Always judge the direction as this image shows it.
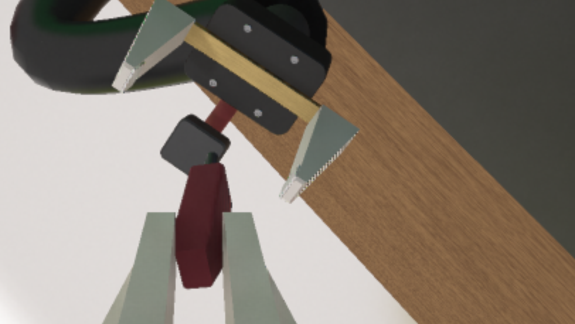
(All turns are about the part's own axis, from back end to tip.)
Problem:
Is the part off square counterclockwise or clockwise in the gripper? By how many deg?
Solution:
11° counterclockwise
